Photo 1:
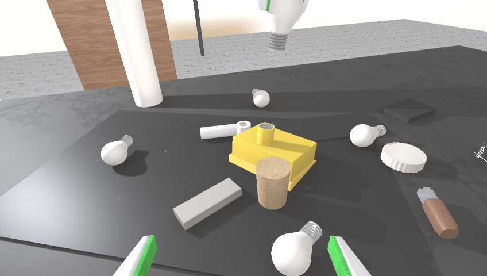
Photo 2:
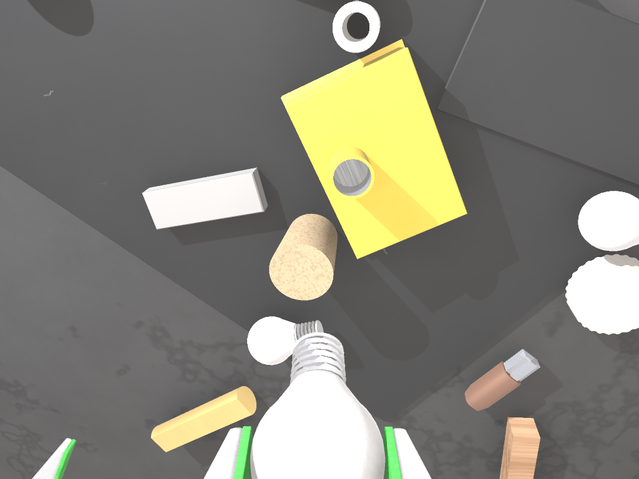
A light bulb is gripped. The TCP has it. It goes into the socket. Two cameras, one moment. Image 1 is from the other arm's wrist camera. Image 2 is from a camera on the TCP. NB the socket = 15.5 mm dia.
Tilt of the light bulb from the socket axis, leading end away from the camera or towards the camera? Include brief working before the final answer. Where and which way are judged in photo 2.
If it were straight, the light bulb would be seen about 36° from end-on
It's seen about 45° from end-on
Its tail end leans 45 - 36 = 9° away from the camera, so its leading end points towards the camera
Answer: Towards
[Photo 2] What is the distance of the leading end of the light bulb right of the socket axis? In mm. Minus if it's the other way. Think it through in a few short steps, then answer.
Leading end at x=318, y=350, socket at x=352, y=177
Gap along the axis ≈ 80.8 mm
Pushed straight in, it lands at x=318, y=235
Its miss has a component of 40.1 px left
Scale that way ≈ 2.4 px/mm
Offset = 40.1 / 2.4 = 16.7 mm
Answer: -16.7
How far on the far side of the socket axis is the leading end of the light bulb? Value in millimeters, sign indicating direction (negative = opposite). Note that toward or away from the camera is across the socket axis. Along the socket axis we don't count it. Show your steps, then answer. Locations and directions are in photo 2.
Photo 2: leading end at x=318, y=350, socket at x=352, y=177
Photo 1: leading end at x=276, y=49, socket at x=266, y=126
Let g be the gap along the axis, d the offset away from photo 2's camera, and s the offset to the right in photo 2
s ≈ -16.7 mm
In photo 2 it looks 41.8 mm out along the axis: 0.27 g + 0.95 d + 0.15 s = 41.8
In photo 1 it looks 62.7 mm out along the axis: 0.92 g - 0.31 d + 0.25 s = 62.7
Solving: g = 80.7 mm, d = 23.7 mm
Answer: 23.7
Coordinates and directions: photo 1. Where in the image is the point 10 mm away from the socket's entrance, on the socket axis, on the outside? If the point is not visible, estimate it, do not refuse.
x=267, y=117
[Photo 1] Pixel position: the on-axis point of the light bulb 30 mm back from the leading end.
x=283, y=8
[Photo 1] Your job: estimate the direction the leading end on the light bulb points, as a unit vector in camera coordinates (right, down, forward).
[-0.11, 0.82, 0.56]
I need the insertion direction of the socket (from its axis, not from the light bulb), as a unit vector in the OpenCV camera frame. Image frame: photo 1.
[-0.05, 0.89, 0.45]
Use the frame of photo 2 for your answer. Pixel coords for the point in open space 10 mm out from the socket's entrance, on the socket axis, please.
x=354, y=184
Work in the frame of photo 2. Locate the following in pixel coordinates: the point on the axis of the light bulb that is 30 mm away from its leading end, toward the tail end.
x=317, y=452
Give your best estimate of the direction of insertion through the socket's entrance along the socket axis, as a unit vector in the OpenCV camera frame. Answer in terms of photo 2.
[0.00, -0.39, 0.92]
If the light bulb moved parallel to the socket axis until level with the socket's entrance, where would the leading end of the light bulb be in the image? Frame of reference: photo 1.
x=267, y=138
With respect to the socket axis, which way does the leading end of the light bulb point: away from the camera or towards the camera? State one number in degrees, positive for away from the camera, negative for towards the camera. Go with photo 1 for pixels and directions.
7
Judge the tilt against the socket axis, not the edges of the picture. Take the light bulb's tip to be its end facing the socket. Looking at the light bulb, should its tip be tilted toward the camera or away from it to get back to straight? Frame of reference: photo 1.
toward
